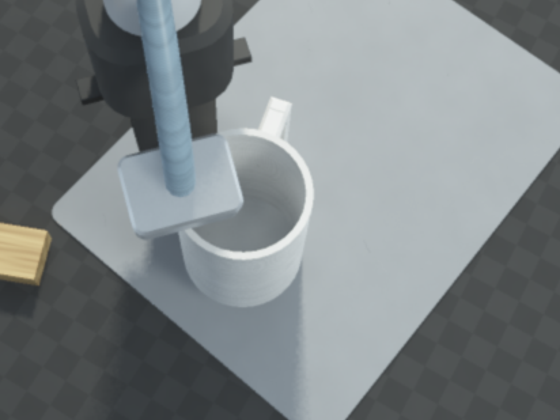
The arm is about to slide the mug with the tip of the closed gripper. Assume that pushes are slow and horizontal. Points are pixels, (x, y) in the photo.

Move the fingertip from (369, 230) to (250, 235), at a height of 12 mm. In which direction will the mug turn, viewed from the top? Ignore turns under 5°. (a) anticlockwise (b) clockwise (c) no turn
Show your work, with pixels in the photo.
In the photo, it goes mostly left.
The center of mass is at (246, 216). Projected to the push's height, it's at (246, 233).
The push's line passes through the center of mass.
Pushing left, through the center of mass, slides it with almost no turn.
Answer: c
